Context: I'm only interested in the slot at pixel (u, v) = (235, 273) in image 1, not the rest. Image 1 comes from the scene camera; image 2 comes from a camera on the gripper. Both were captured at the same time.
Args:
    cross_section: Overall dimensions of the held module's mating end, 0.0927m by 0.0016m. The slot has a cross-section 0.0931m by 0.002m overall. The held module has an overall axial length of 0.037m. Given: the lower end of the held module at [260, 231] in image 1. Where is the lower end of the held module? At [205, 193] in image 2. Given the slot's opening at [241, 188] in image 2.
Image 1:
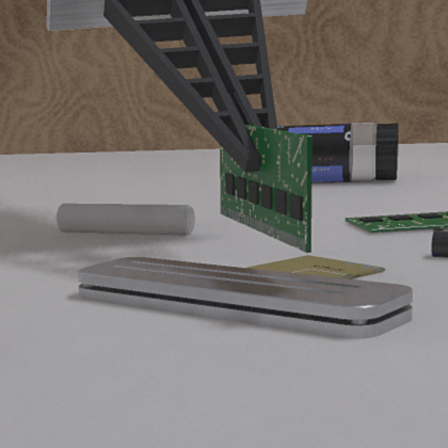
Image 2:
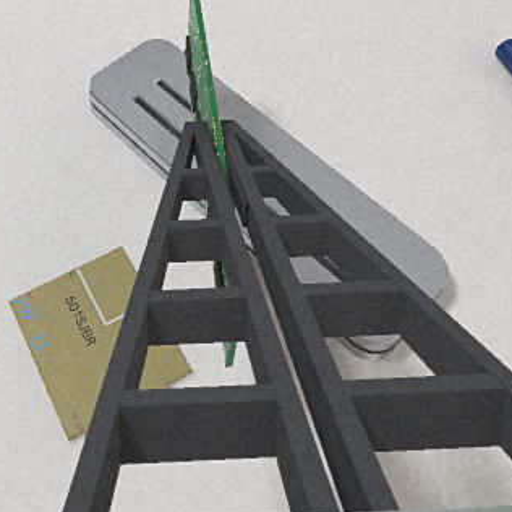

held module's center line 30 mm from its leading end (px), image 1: [260, 148]
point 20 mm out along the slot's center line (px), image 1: [234, 217]
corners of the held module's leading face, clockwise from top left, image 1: [222, 215], [226, 214], [308, 251], [303, 252]
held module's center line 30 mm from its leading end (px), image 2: [212, 125]
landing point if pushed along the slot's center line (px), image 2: [202, 218]
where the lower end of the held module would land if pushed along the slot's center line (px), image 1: [261, 265]

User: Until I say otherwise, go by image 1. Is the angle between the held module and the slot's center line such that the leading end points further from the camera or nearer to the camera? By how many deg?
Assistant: 0°

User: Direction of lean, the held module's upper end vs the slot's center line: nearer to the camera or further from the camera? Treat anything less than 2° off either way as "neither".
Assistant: neither

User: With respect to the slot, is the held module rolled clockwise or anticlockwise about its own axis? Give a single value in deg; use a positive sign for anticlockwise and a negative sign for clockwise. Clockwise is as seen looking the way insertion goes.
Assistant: -39

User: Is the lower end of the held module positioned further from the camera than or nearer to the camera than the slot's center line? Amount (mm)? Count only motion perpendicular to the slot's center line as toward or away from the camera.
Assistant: further, 12.7 mm

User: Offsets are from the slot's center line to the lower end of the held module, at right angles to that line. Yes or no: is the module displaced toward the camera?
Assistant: No

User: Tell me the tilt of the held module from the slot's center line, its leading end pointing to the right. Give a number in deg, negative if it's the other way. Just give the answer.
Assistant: 0

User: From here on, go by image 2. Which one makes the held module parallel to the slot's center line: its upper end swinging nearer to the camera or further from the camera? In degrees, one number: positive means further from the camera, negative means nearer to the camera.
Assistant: 0
